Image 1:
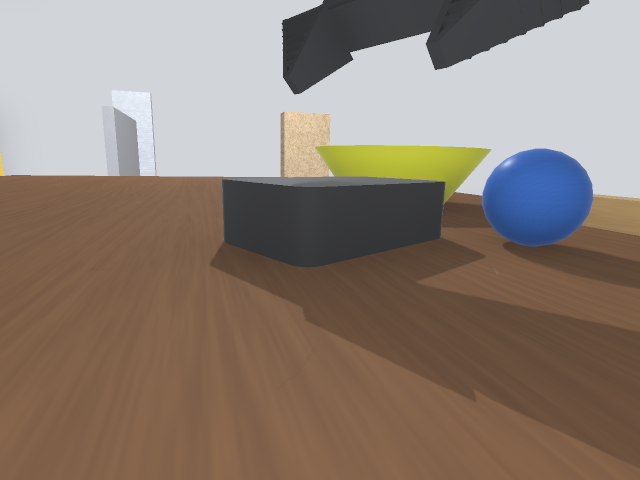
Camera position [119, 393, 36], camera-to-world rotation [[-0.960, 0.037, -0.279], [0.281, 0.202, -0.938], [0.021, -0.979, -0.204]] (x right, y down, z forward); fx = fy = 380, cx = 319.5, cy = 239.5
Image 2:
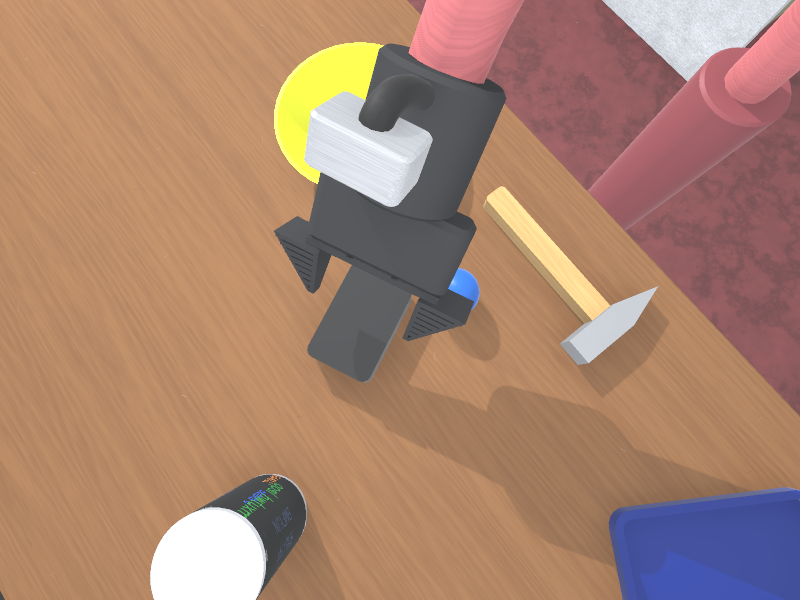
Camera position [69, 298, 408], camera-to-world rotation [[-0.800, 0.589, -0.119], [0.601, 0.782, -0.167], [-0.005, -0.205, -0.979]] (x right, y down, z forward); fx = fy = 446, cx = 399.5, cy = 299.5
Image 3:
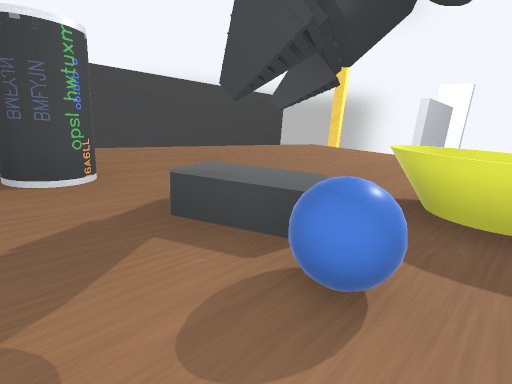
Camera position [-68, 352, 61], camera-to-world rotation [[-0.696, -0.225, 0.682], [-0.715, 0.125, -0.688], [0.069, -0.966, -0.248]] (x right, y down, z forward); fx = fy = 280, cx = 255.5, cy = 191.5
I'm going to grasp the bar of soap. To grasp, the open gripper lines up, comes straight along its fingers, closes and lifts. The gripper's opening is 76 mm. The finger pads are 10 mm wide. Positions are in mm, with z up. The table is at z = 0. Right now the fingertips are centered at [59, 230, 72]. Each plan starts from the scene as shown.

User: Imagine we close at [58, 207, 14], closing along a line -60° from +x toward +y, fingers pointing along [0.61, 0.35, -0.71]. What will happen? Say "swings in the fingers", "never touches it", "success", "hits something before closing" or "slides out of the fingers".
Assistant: hits something before closing

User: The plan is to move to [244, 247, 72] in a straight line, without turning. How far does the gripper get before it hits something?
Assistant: About 159 mm

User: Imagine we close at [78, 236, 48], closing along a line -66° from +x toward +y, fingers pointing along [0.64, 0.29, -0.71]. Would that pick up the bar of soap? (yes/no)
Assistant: no

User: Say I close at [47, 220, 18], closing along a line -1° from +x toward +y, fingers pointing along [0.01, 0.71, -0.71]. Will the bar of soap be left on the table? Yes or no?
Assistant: Yes

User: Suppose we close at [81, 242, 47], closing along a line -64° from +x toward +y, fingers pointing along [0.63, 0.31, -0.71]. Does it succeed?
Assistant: No
